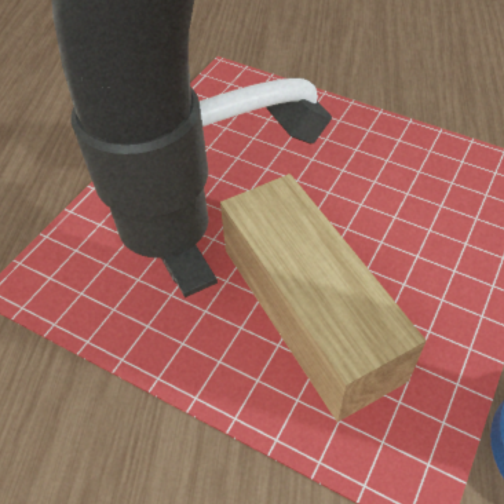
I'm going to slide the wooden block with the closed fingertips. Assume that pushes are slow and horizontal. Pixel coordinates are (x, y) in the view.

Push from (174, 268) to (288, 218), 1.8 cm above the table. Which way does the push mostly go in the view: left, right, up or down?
right

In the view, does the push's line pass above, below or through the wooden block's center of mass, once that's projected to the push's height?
Above it

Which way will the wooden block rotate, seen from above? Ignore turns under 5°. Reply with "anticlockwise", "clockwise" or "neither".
clockwise
